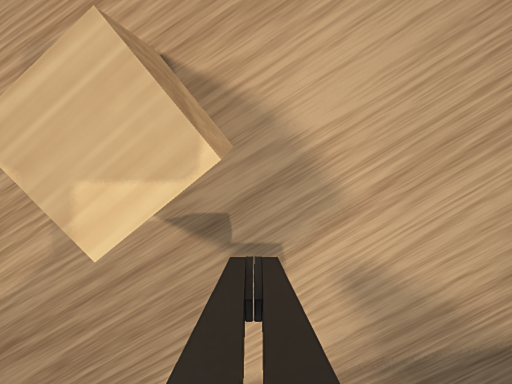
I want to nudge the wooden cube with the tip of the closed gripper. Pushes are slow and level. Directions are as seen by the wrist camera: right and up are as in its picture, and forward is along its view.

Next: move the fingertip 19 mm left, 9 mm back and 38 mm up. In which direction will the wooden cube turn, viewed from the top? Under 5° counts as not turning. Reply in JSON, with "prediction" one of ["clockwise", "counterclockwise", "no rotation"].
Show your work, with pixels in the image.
The push goes from [253, 266] to [189, 147].
In the image, it goes mostly up.
The center of mass is at [130, 140]. Projected to the push's height, it's at [104, 144].
The push's line passes right of the center of mass.
Pushing up, right of the center of mass, turns it counterclockwise.
Answer: {"prediction": "counterclockwise"}

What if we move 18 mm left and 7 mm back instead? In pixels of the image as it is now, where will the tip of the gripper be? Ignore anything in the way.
[194, 272]

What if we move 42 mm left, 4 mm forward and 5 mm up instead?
[132, 248]

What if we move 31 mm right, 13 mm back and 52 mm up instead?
[360, 97]

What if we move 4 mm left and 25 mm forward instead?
[244, 251]

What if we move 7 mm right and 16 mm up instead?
[274, 218]

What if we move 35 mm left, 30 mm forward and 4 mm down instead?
[173, 258]
